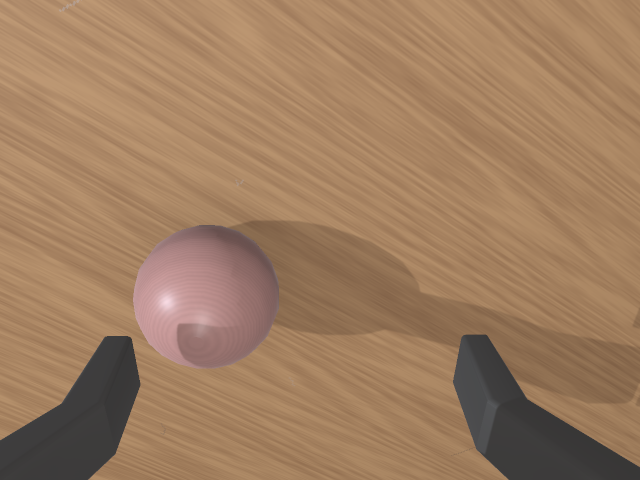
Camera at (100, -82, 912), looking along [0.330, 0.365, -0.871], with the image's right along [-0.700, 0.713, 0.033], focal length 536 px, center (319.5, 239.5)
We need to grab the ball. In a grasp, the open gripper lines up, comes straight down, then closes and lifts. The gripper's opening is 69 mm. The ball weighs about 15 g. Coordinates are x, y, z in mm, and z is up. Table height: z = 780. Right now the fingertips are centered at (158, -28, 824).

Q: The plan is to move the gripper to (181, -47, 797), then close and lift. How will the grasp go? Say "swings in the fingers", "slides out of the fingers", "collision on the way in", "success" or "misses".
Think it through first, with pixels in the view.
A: Open fingertips: (50, 303) and (316, 303)
Their height above the table: 17 mm
Way in: clear.
The fingers overlap it by 19 mm from their tips.
Width at the pads: 35 mm
Once gripped, the pads press on it head-on.
Weight: about 15 g
Center of mass: (208, 295), 3 mm horizontally from the middle of where it's gripped
The pads can hold that.
Answer: success

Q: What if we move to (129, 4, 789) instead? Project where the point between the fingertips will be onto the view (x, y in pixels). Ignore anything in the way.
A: (453, 273)

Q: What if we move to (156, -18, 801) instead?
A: (329, 315)
